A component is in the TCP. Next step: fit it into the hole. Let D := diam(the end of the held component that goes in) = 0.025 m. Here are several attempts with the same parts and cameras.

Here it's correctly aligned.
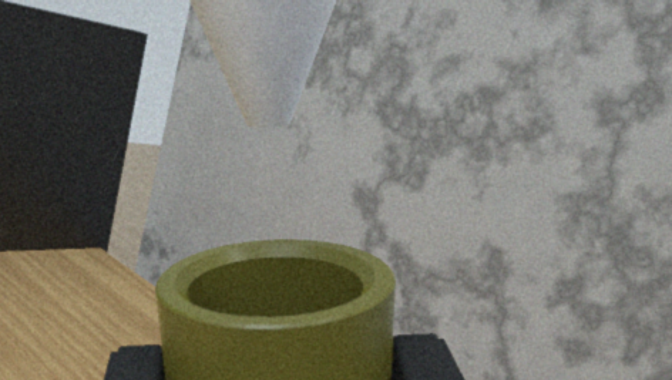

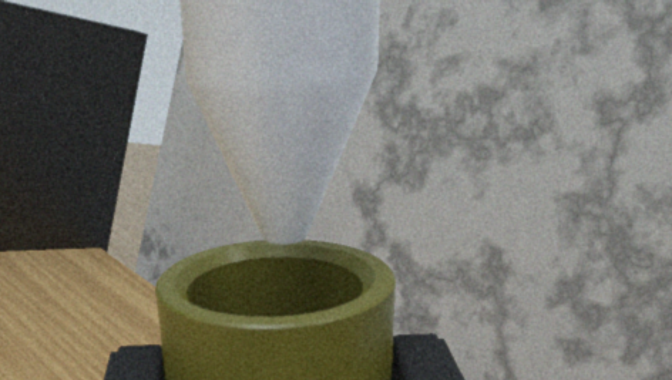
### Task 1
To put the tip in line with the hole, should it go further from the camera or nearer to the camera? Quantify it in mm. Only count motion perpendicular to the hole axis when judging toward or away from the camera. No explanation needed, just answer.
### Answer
6 mm further
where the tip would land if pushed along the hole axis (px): x=286, y=290
